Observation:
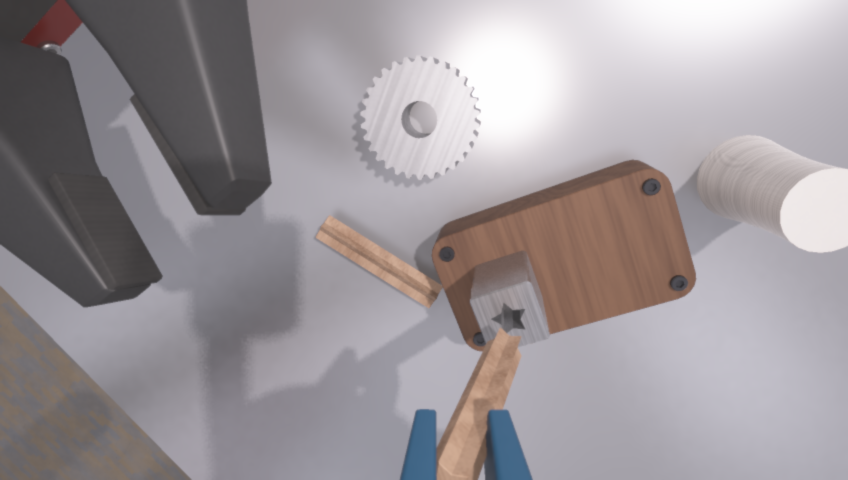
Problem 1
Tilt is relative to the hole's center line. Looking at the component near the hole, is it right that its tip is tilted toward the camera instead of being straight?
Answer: Yes
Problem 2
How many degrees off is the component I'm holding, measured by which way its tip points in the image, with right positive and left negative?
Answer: 13°
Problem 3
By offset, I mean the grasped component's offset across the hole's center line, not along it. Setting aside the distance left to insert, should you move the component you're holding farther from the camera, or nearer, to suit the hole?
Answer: Nearer
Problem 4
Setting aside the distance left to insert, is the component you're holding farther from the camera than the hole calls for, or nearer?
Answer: Farther
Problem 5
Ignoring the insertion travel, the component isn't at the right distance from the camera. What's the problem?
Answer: It's too far from the camera.
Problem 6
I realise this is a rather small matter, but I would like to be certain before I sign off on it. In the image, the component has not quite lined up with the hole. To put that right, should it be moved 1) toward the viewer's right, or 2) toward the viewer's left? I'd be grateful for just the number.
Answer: 1
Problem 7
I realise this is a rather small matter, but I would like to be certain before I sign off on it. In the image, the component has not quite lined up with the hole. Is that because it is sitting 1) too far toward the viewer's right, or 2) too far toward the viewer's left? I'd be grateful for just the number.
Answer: 2
